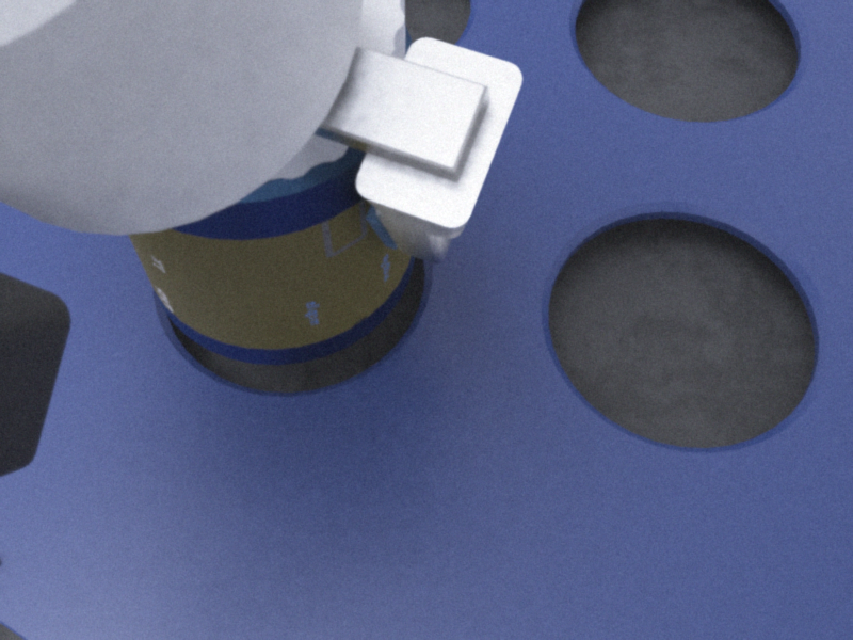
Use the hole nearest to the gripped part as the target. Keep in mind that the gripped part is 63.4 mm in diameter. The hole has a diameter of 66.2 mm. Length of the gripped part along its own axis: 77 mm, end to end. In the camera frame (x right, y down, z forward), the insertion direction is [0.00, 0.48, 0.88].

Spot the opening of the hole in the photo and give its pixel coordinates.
(293, 269)

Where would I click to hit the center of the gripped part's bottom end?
(284, 251)

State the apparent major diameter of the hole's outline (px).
265 px

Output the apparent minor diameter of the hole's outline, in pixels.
221 px

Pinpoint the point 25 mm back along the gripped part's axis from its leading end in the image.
(270, 189)

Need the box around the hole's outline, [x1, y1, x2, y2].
[162, 164, 424, 388]

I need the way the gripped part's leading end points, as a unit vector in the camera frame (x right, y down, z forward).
[-0.01, 0.48, 0.87]

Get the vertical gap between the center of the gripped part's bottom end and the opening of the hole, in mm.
10 mm

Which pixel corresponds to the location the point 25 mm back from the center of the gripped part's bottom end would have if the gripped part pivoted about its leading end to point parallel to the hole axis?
(270, 189)

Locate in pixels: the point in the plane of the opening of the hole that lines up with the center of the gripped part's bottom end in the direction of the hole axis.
(289, 272)

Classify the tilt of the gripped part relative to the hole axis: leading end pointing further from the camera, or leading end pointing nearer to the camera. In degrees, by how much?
0.0 degrees

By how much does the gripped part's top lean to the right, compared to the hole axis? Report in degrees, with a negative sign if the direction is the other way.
0.4

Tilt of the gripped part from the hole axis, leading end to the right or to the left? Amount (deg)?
left, 0.4 degrees
